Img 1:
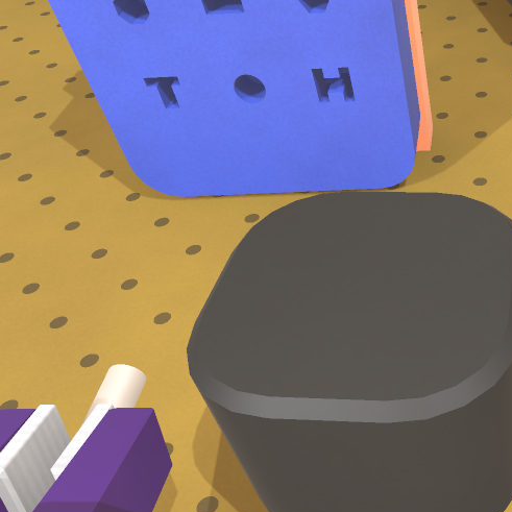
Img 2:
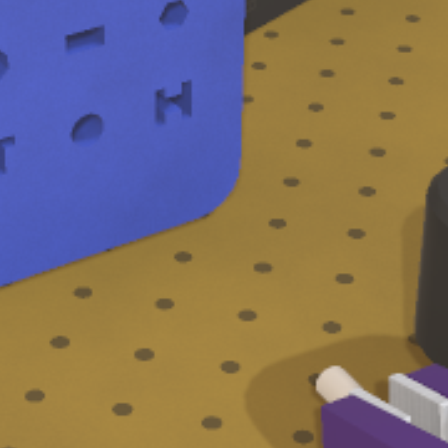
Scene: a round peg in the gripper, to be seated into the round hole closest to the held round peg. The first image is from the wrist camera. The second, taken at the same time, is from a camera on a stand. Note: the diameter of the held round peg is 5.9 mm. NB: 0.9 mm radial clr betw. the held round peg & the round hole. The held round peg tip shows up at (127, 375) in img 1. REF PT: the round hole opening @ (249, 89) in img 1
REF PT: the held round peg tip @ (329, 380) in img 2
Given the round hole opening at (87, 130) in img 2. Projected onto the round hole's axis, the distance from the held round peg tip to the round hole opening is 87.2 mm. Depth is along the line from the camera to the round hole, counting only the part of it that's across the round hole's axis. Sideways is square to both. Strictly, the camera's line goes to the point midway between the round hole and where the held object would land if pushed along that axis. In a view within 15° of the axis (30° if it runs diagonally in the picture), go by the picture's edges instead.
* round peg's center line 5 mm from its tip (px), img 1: (116, 399)
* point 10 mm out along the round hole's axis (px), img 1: (239, 109)
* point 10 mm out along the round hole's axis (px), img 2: (111, 152)
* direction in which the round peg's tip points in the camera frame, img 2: [-0.50, -0.50, 0.71]
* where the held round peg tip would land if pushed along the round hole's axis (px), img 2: (82, 155)
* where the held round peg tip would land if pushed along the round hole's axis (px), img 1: (251, 110)

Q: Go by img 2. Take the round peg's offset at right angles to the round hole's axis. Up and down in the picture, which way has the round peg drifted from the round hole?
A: Down

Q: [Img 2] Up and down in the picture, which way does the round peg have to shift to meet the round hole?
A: Up

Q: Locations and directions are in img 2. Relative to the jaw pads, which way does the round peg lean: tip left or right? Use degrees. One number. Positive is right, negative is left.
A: 1

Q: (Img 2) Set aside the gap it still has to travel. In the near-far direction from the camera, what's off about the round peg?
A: It's too far from the camera.

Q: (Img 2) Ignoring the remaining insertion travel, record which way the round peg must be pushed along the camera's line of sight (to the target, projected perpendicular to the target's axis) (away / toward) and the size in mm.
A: Toward, 3.6 mm
